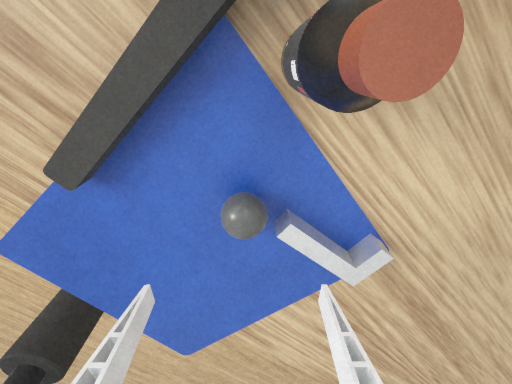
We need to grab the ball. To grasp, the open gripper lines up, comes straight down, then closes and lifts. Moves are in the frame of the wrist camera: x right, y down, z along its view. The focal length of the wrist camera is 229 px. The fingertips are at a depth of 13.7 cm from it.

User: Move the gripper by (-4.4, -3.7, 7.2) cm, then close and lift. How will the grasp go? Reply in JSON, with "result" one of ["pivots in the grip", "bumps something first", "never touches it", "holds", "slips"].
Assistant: {"result": "bumps something first"}

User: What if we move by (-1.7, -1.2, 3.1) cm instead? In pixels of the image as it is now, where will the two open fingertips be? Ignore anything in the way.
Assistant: (147, 257) and (284, 257)

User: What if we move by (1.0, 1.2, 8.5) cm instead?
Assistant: (202, 267) and (305, 267)
